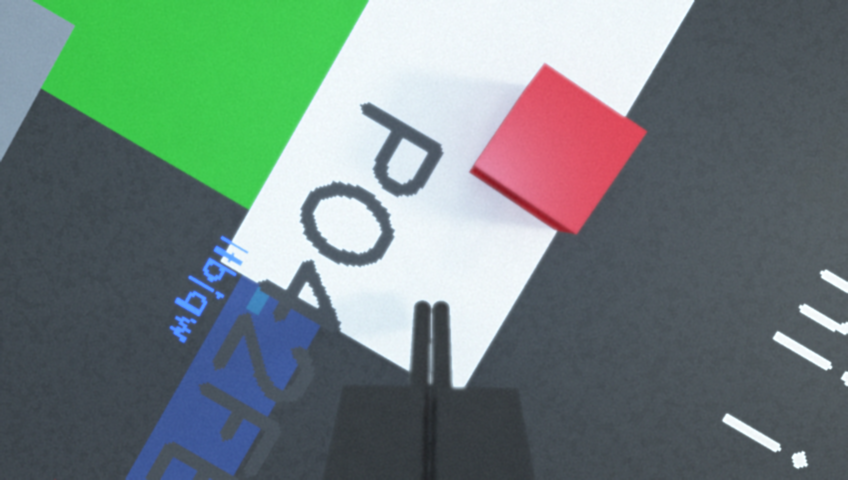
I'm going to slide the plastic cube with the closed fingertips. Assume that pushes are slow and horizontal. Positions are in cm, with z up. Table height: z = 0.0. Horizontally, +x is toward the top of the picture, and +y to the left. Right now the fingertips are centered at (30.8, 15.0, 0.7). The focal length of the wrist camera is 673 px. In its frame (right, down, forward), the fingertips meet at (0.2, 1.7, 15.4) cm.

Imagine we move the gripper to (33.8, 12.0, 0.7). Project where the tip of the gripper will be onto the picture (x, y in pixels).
(566, 183)

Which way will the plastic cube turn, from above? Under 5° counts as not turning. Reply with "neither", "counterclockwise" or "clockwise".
counterclockwise
